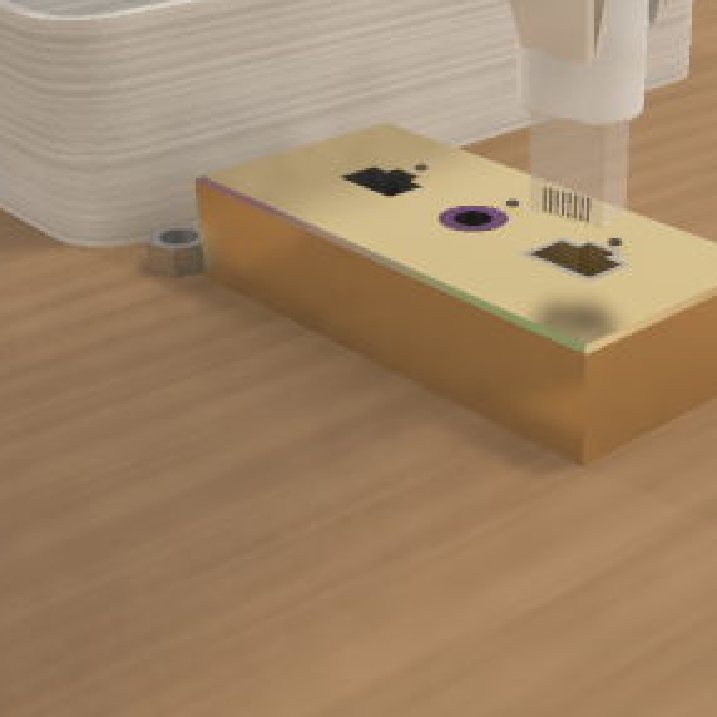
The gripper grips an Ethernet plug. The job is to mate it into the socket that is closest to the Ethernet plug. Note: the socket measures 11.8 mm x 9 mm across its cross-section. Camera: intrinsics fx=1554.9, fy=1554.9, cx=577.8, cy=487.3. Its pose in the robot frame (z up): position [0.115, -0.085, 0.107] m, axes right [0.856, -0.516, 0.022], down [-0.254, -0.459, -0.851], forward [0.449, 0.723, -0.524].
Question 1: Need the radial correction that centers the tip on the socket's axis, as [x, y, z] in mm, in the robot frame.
[0.9, 1.9, 0.0]

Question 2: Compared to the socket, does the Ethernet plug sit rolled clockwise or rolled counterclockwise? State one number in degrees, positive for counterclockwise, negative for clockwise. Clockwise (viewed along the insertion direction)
13

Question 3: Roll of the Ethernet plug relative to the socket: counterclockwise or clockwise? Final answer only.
counterclockwise

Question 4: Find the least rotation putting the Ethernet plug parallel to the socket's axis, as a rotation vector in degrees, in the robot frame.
[0, 0, 0]

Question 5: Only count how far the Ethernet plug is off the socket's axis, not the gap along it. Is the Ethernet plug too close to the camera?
Yes.

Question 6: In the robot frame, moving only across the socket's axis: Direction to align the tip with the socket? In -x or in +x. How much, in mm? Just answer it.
+x, 0.9 mm
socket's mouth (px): (575, 259)
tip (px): (577, 212)
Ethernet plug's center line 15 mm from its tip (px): (580, 107)
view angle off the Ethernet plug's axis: 68°

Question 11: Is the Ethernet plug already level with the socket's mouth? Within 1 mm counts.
no
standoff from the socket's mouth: 7.9 mm
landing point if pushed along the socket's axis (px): (576, 265)
